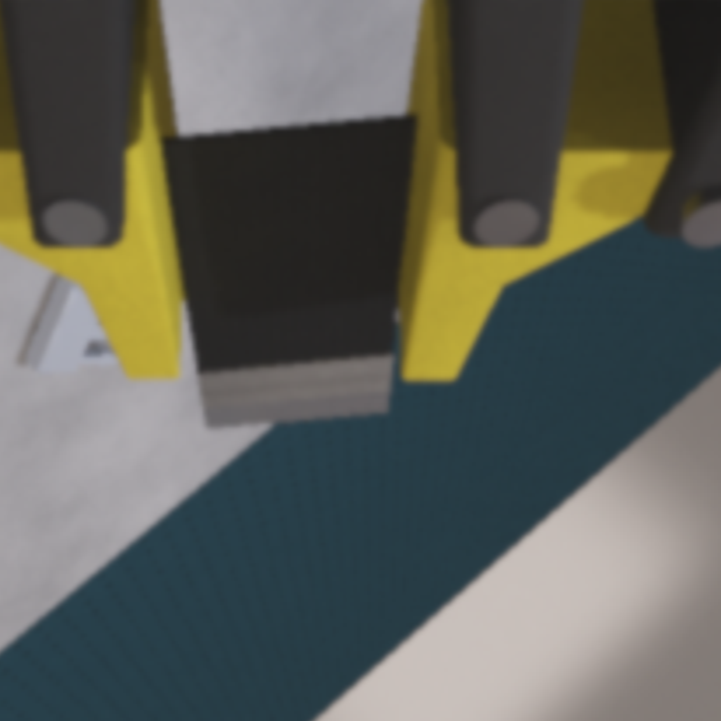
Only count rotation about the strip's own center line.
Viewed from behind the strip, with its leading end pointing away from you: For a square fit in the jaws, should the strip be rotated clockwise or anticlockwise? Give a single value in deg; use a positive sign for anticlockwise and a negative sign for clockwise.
-5.6
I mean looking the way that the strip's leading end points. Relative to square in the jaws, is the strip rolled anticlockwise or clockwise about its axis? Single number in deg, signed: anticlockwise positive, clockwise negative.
5.6
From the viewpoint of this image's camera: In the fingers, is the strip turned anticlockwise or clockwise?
anticlockwise
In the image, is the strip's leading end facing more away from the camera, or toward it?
away
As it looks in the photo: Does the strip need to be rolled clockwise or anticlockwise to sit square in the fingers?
clockwise
